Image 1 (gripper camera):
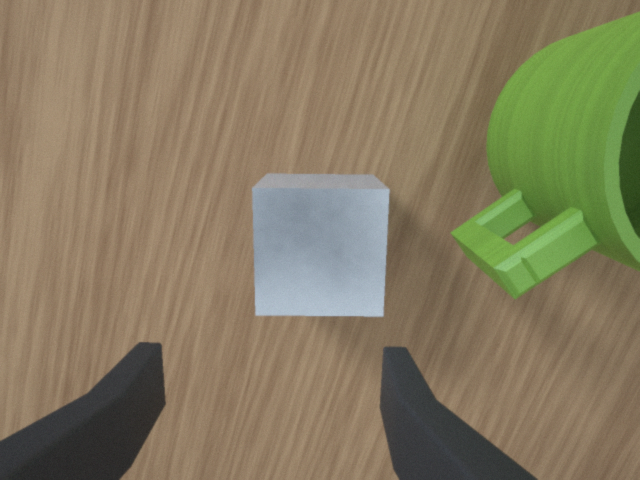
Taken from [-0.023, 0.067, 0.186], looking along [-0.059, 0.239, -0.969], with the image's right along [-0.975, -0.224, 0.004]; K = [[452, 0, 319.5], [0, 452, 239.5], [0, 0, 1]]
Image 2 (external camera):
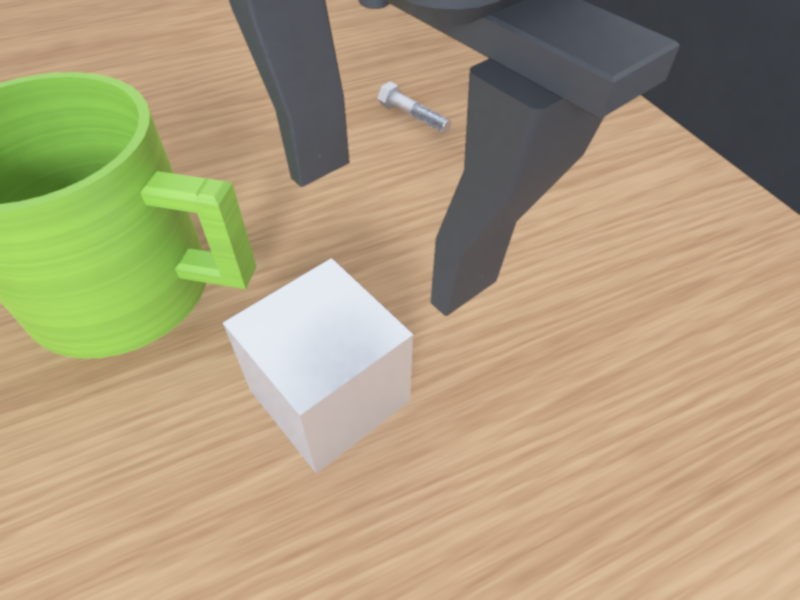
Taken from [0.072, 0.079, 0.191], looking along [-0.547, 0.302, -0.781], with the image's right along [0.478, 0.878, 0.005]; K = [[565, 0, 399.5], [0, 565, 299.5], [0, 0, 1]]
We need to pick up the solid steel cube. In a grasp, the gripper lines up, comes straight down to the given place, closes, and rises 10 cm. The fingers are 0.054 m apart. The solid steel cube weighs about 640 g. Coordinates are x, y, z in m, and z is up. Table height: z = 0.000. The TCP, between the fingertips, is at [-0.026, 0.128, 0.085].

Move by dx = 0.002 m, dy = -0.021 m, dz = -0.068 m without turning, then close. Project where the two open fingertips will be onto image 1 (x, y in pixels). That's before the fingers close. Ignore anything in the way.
[225, 230] and [365, 233]

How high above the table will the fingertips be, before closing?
0.017 m

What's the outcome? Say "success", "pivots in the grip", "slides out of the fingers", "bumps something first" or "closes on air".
bumps something first

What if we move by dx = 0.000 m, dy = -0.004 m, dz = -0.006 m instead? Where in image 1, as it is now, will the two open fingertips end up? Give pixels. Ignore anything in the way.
[173, 348] and [382, 352]

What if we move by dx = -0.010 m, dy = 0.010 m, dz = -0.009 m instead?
[206, 397] and [403, 400]
